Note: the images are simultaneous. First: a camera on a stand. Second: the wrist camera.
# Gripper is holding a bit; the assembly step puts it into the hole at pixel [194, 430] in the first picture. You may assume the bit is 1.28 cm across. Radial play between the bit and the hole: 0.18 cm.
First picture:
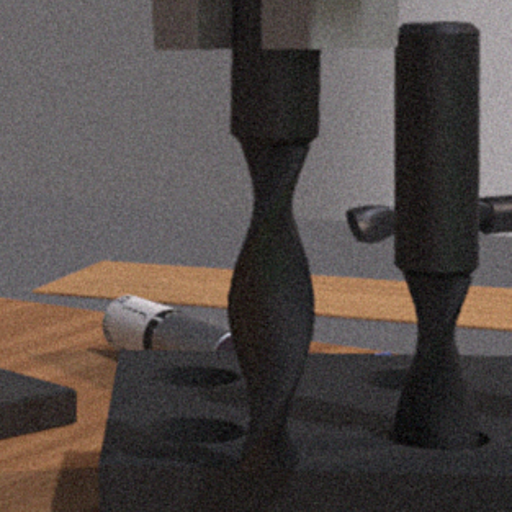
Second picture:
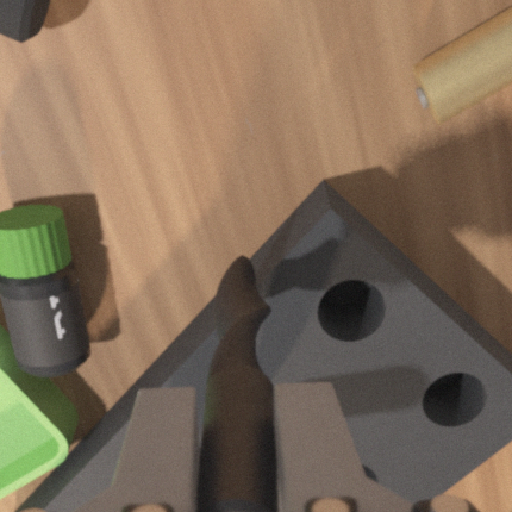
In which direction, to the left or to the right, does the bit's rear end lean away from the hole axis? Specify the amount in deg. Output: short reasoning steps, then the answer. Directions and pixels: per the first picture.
Leading end at (267, 465)
50 mm back along its center line: (274, 133)
If it were straight, that would be at (265, 133)
The difference has a component of 8.8 px to the right
At about 6.97 px/mm, that's 8.8 / 6.97 = 1.3 mm
Its rear end leans asin(1.3 / 50) = 1° that way, so its leading end points to the left
=> Right, 1°
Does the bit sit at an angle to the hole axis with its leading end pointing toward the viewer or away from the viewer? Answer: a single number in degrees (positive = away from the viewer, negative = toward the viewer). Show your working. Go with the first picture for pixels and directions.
If it were straight, the bit would be seen about 74° from end-on
It's seen about 75° from end-on
Its rear end leans 75 - 74 = 1° away from the viewer, so its leading end points toward the viewer
=> -1
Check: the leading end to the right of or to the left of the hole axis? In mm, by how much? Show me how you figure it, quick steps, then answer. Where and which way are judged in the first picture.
Leading end at (267, 465), hole at (194, 430)
Gap along the axis ≈ 1.7 mm
Pushed straight in, it lands at (267, 476)
Its miss has a component of 72.4 px to the right
Scale that way ≈ 6.52 px/mm
Offset = 72.4 / 6.52 = 11.1 mm
=> Right, 11.1 mm
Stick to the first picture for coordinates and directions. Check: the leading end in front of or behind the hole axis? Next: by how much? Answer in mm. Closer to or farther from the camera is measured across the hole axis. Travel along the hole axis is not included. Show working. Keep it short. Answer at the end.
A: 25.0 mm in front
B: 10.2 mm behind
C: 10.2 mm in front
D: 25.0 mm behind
The first picture: leading end at (267, 465), hole at (194, 430)
The second picture: leading end at (243, 280), hole at (351, 311)
Let g be the gap along the axis, d the offset away from the first picture's camera, and s the offset to the right in the first picture
s ≈ 11.1 mm
In the first picture it looks -4.9 mm out along the axis: 0.97 g + 0.26 d = -4.9
In the second picture it looks -13.3 mm out along the axis: 0.44 g + 0.77 d + 0.47 s = -13.3
Solving: g = 1.6 mm, d = -25.0 mm
=> A
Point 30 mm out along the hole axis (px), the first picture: (193, 250)
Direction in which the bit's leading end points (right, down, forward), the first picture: [0.00, 1.00, 0.08]
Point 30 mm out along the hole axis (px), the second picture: (365, 372)
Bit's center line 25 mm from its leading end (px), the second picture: (242, 331)
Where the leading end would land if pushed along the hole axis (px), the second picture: (243, 277)
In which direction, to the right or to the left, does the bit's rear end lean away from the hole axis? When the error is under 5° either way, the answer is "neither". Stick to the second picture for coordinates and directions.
neither
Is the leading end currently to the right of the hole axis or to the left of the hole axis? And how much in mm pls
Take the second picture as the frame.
Left, 24.7 mm
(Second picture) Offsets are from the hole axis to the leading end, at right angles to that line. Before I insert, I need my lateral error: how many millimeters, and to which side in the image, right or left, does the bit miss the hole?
24.7 mm, left
